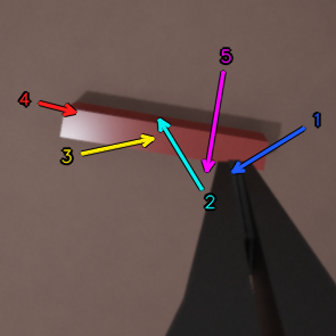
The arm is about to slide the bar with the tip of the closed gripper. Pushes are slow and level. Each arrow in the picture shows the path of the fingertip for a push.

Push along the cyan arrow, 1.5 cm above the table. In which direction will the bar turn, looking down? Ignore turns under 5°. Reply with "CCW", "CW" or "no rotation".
CCW
